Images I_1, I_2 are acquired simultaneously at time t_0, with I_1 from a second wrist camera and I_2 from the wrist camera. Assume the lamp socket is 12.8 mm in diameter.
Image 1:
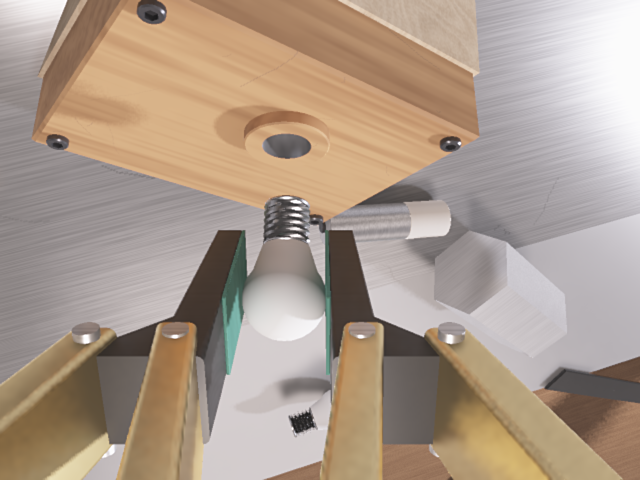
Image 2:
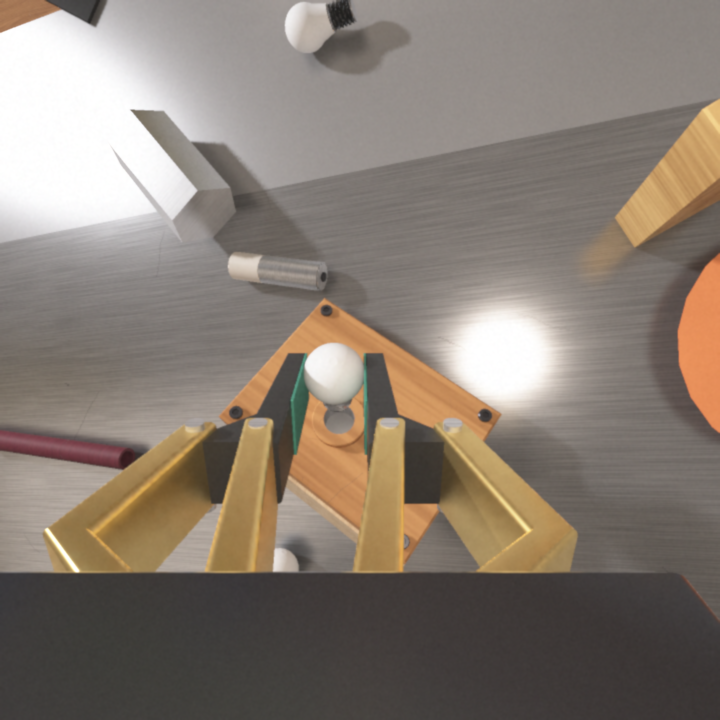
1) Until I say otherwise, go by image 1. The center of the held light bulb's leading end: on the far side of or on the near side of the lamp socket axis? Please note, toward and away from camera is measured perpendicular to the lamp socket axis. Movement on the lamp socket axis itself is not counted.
far side
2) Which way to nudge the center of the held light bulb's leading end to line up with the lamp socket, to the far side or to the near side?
near side
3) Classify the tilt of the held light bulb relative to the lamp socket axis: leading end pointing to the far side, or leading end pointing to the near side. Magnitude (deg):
0°
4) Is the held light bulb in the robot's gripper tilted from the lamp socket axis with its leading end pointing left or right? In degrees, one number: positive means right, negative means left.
+1
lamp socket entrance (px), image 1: (286, 146)
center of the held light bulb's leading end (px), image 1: (287, 204)
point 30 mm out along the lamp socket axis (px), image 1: (284, 254)
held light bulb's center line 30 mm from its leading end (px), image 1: (283, 317)
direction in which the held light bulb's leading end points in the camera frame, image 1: [0.01, -0.92, 0.38]
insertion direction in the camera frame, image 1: [0.00, -0.92, 0.38]
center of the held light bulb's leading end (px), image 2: (337, 398)
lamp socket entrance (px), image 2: (339, 418)
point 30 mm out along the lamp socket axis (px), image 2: (335, 394)
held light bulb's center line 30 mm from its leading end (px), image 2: (333, 367)
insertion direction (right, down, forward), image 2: [0.00, 0.40, 0.91]
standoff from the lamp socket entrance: 14.8 mm
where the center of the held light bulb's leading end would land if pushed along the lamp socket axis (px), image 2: (338, 409)
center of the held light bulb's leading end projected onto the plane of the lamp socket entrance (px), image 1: (288, 153)
